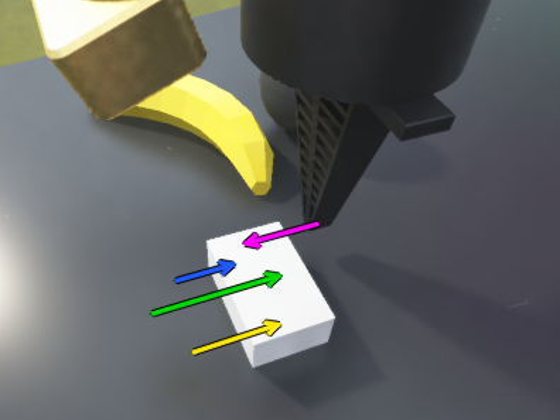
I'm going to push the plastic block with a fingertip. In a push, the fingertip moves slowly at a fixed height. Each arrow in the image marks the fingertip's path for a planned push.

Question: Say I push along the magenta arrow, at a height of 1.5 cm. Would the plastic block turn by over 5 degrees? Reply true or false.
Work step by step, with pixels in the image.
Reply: The push goes from (317, 224) to (246, 243).
In the image, it goes mostly left.
The center of mass is at (266, 290). Projected to the push's height, it's at (266, 284).
The push's line passes above the center of mass.
Pushing left, above the center of mass, turns it counterclockwise.
Answer: true
